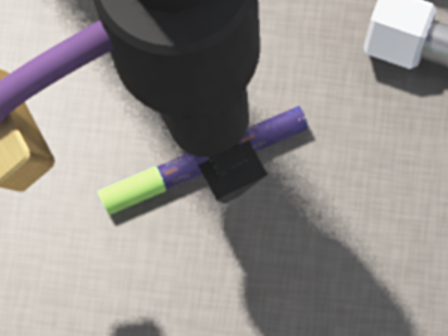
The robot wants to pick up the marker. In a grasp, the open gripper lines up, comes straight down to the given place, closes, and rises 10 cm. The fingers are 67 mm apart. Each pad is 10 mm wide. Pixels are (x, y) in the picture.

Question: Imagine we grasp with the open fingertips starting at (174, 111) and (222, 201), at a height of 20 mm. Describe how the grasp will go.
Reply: The fingers miss it, and close on air.
